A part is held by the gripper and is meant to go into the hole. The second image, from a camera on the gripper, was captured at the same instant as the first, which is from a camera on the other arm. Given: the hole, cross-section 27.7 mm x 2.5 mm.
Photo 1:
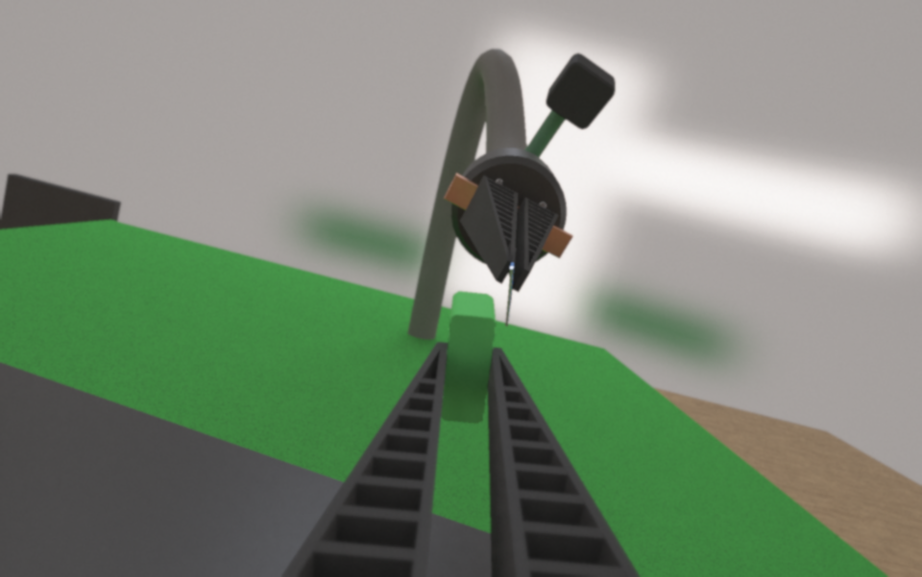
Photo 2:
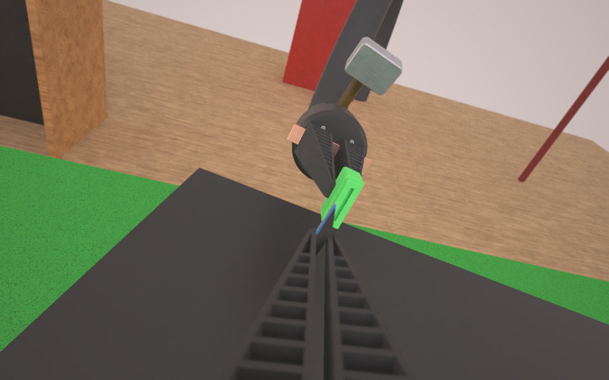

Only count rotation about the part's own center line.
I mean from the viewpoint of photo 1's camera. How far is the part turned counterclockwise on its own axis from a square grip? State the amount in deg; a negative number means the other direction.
24
